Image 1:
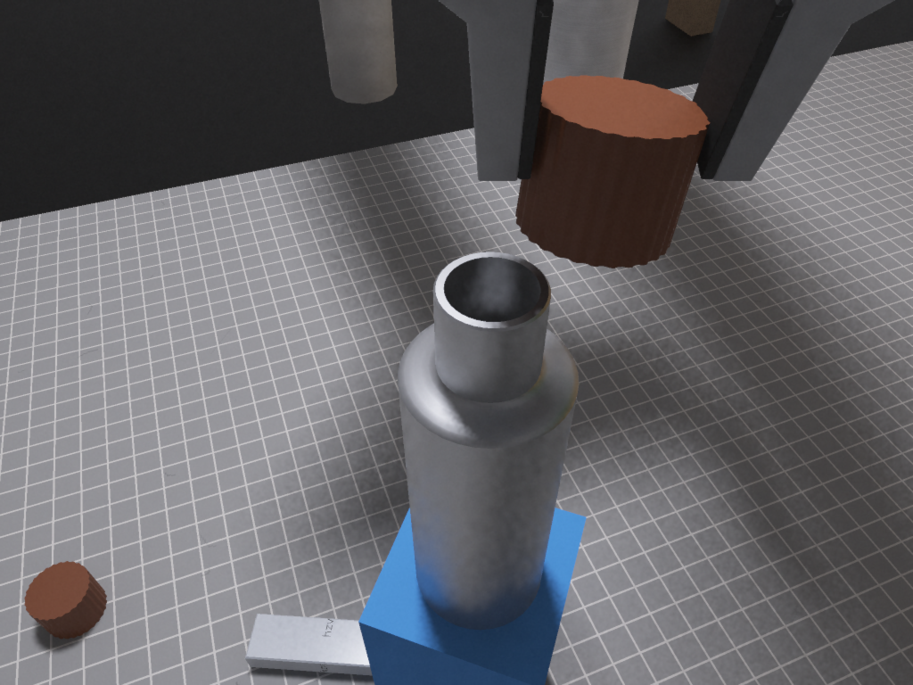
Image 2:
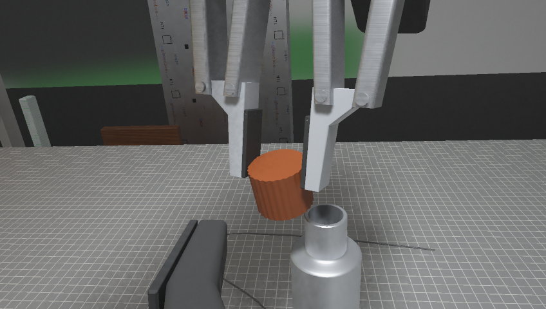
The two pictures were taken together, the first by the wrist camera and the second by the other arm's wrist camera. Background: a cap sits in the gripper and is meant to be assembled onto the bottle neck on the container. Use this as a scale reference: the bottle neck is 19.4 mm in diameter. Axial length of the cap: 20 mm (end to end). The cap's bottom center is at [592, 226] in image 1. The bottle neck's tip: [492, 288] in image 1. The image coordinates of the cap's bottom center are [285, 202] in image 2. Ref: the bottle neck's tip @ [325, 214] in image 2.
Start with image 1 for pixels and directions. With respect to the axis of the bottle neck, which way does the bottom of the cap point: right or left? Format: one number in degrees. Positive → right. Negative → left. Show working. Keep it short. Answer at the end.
Bottom at [592, 226]
20 mm back along its center line: [621, 105]
If it were straight, that would be at [611, 113]
The difference has a component of 10.1 px right
At about 7.0 px/mm, that's 10.1 / 7.0 = 1.4 mm
Its top leans asin(1.4 / 20) = 4° that way, so its bottom points left
=> -4
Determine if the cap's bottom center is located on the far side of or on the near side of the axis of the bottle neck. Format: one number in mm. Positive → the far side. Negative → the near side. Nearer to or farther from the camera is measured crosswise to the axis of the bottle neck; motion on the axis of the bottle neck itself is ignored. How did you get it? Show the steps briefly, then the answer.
Image 1: bottom at [592, 226], bottle neck at [492, 288]
Image 2: bottom at [285, 202], bottle neck at [325, 214]
Let g be the gap along the axis, d the offset away from image 1's camera, and s the offset to the right in image 1
s ≈ 15.1 mm
In image 1 it looks 10.8 mm out along the axis: 0.74 g + 0.67 d - 0.06 s = 10.8
In image 2 it looks 5.0 mm out along the axis: 0.83 g - 0.49 d + 0.26 s = 5.0
Solving: g = 7.0 mm, d = 9.7 mm
=> 9.7
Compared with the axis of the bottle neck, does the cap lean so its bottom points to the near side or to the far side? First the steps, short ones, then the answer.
If it were straight, the cap would be seen about 54° from end-on
It's seen about 63° from end-on
Its top leans 63 - 54 = 9° to the far side, so its bottom points to the near side
=> near side
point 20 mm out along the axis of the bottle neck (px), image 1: [497, 184]
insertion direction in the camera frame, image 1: [0.00, 0.69, 0.72]
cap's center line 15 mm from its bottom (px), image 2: [279, 174]
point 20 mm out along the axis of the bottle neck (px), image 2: [325, 175]
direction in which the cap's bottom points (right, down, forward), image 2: [0.19, 0.86, 0.47]
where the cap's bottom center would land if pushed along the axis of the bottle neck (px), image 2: [286, 215]
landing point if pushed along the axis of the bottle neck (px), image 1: [586, 259]
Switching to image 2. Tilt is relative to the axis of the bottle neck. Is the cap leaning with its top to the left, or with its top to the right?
Top to the left
